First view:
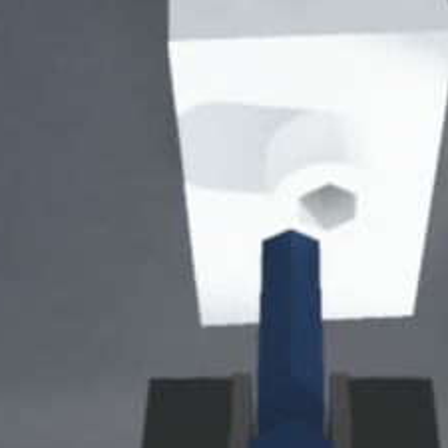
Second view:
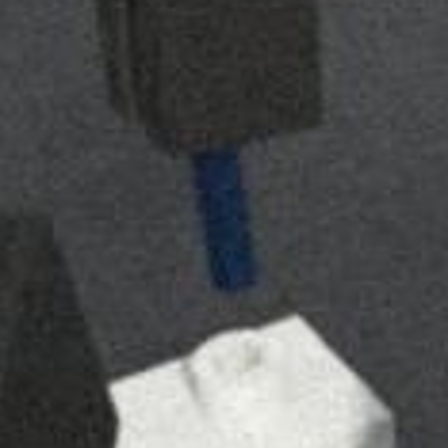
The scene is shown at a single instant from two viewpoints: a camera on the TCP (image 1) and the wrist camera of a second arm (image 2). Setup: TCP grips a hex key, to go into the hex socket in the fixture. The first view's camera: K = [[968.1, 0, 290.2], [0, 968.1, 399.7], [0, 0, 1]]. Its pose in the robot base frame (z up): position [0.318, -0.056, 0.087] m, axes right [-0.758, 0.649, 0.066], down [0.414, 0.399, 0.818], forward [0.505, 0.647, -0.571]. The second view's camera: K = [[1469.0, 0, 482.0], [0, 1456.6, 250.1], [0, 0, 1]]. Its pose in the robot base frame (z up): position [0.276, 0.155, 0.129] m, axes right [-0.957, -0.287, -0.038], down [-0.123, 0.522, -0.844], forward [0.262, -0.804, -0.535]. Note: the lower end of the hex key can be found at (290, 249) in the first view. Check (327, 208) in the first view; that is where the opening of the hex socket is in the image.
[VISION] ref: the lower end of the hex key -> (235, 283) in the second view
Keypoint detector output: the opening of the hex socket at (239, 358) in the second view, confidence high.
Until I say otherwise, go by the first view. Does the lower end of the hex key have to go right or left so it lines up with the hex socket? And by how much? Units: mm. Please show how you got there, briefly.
Tip at (290, 249), hex socket at (327, 208)
Gap along the axis ≈ 8.8 mm
Pushed straight in, it lands at (285, 190)
Its miss has a component of 40.1 px left
Scale that way ≈ 9.03 px/mm
Offset = 40.1 / 9.03 = 4.4 mm
=> Right, 4.4 mm
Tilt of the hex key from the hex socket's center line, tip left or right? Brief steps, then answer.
Tip at (290, 249)
20 mm back along its center line: (290, 404)
If it were straight, that would be at (305, 407)
The difference has a component of 13.9 px left
At about 10.83 px/mm, that's 13.9 / 10.83 = 1.3 mm
Its tail end leans asin(1.3 / 20) = 4° that way, so its tip points right
=> Right
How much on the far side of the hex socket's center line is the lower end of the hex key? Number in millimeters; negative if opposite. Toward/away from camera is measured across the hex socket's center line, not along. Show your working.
The first view: tip at (290, 249), hex socket at (327, 208)
The second view: tip at (235, 283), hex socket at (239, 358)
Let g be the gap along the axis, d the offset away from the first view's camera, and s the offset to the right in the first view
s ≈ -4.4 mm
In the first view it looks 3.7 mm out along the axis: 0.7 g + 0.72 d + 0.02 s = 3.7
In the second view it looks 10.4 mm out along the axis: 0.81 g - 0.25 d - 0.53 s = 10.4
Solving: g = 8.9 mm, d = -3.4 mm
=> -3.4
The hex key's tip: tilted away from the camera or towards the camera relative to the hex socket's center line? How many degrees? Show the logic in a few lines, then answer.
If it were straight, the hex key would be seen about 46° from end-on
It's seen about 45° from end-on
Its tail end leans 46 - 45 = 1° towards the camera, so its tip points away from the camera
=> Away, 1°
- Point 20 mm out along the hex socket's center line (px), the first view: (345, 348)
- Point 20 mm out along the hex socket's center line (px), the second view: (219, 237)
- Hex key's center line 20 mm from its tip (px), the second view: (215, 154)
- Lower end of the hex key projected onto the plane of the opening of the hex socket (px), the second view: (243, 335)
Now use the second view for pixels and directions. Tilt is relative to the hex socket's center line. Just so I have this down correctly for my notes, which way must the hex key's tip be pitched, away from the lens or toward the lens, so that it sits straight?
Away
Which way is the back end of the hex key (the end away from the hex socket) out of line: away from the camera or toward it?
Away from the camera
